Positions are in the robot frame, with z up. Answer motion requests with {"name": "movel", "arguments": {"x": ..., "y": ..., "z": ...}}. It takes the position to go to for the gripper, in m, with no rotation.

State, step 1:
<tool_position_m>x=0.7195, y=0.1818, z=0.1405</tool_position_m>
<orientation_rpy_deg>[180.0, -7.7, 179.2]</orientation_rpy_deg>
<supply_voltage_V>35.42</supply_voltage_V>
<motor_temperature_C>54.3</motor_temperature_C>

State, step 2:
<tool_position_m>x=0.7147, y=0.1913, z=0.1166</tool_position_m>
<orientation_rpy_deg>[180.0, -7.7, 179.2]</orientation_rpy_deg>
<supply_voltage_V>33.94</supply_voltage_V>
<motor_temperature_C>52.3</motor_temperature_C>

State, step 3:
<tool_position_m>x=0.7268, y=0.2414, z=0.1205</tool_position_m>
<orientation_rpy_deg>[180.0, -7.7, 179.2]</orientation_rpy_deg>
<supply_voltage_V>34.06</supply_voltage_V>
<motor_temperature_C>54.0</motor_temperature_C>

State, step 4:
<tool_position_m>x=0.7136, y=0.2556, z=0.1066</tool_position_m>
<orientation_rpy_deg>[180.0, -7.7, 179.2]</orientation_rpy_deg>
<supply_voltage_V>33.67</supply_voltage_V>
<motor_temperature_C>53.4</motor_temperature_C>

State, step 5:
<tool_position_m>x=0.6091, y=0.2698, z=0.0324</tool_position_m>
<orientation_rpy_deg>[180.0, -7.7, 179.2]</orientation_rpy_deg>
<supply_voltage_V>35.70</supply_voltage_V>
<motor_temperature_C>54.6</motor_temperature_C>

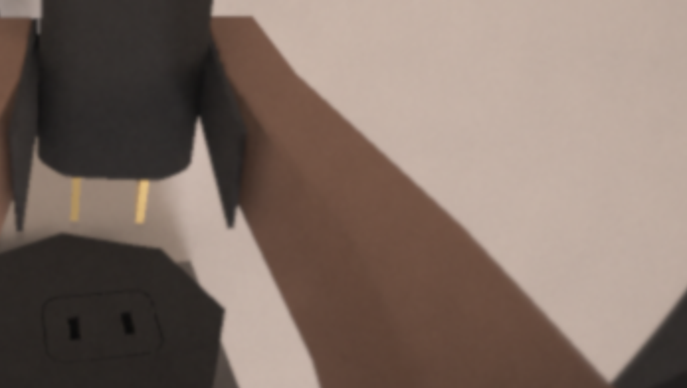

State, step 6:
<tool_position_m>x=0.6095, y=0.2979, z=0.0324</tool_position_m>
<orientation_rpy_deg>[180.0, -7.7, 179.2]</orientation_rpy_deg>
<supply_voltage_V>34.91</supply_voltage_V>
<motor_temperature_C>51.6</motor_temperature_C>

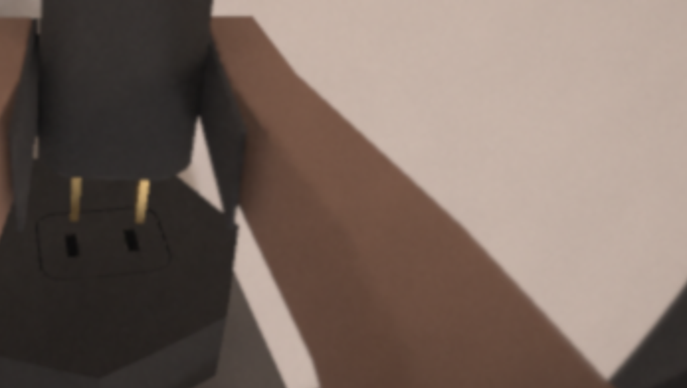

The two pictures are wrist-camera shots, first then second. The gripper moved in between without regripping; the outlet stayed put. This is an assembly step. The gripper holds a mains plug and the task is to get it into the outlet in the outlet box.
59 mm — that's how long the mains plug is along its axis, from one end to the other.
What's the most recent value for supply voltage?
34.91 V
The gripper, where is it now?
x=0.6095, y=0.2979, z=0.0324
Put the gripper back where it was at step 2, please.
{"name": "movel", "arguments": {"x": 0.7147, "y": 0.1913, "z": 0.1166}}
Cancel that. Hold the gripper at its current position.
{"name": "movel", "arguments": {"x": 0.6095, "y": 0.2979, "z": 0.0324}}
